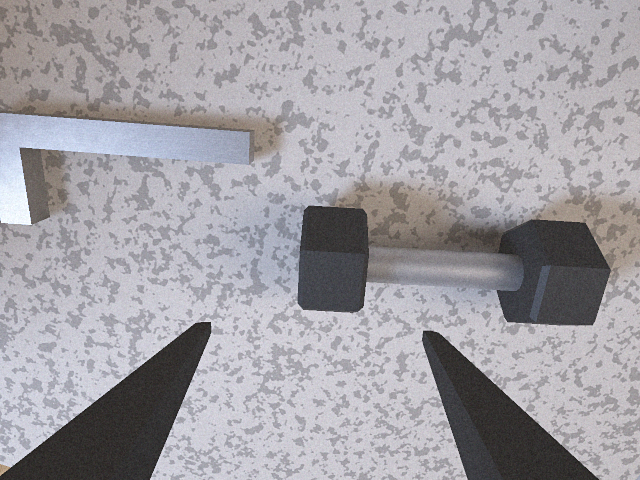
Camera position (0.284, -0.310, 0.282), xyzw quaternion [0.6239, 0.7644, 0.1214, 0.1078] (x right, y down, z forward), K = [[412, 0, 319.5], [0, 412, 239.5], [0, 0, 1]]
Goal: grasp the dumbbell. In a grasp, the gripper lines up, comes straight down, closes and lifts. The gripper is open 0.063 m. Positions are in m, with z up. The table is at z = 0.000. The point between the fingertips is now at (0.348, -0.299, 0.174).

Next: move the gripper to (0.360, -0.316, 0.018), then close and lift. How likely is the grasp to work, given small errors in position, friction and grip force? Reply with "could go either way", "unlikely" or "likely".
unlikely

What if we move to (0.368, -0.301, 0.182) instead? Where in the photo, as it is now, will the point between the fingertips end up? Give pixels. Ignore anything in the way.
(297, 399)

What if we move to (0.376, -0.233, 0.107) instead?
(443, 332)
